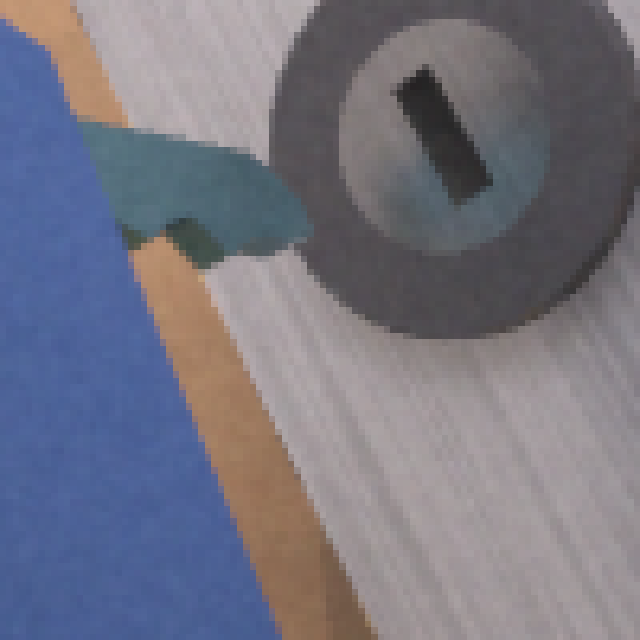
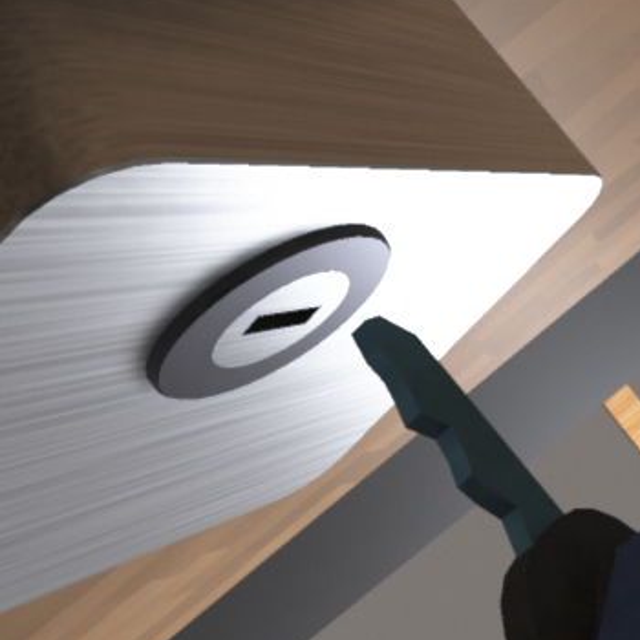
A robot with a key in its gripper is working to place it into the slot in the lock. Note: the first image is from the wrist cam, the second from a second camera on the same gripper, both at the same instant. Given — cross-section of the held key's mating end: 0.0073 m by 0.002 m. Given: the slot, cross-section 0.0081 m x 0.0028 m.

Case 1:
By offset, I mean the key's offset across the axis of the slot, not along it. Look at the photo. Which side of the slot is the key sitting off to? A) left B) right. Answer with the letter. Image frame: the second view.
B
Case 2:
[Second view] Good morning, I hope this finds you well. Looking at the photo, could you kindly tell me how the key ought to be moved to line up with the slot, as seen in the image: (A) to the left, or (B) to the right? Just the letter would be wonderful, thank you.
A
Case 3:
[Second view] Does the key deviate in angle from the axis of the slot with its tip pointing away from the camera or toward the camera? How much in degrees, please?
Toward, 5°
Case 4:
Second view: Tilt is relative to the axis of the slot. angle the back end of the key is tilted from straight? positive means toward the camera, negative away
-5°
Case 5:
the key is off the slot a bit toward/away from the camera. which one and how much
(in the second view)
toward, 5 mm
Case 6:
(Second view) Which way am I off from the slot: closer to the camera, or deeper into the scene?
Closer to the camera.
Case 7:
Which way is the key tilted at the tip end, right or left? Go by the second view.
Left
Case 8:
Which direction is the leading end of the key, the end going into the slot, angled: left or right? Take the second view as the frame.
left
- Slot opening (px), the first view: [442, 136]
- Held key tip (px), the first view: [292, 223]
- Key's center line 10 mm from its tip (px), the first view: [186, 207]
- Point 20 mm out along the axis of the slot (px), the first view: [258, 128]
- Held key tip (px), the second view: [364, 324]
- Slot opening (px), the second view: [282, 319]
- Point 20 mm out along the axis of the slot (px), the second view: [410, 497]
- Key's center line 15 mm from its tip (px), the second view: [475, 459]
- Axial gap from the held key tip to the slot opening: 7 mm
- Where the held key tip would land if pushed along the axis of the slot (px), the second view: [322, 266]
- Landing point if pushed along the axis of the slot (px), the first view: [349, 221]
